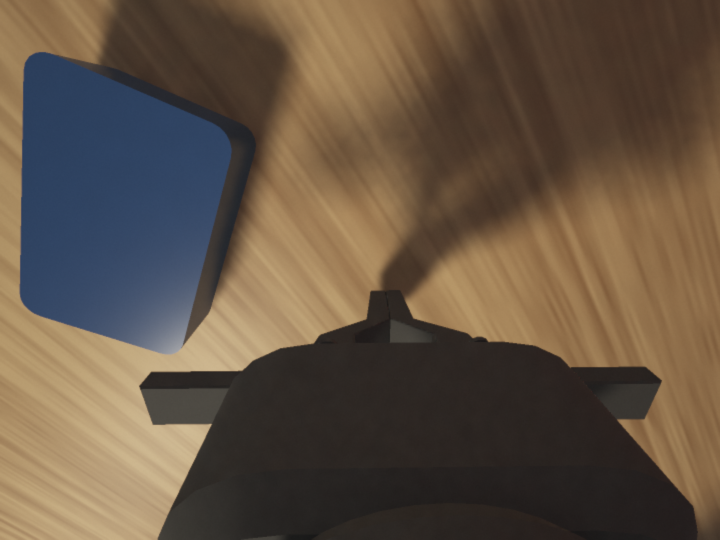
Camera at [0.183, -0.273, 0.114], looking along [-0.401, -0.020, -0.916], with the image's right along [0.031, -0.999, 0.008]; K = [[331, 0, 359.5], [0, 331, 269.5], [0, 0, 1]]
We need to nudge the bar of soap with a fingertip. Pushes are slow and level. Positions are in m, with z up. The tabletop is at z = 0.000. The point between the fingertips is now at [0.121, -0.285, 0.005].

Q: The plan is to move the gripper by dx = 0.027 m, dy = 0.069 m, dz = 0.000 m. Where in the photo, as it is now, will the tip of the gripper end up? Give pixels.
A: [187, 231]

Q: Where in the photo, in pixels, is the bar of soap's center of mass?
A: [140, 220]

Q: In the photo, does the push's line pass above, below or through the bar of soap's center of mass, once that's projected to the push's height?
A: Through it

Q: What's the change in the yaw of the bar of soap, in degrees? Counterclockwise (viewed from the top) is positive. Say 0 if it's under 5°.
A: 0

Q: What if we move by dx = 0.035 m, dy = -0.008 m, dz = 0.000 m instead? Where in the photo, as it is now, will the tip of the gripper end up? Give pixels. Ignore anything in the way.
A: [414, 213]

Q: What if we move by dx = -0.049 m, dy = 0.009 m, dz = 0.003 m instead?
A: [357, 407]
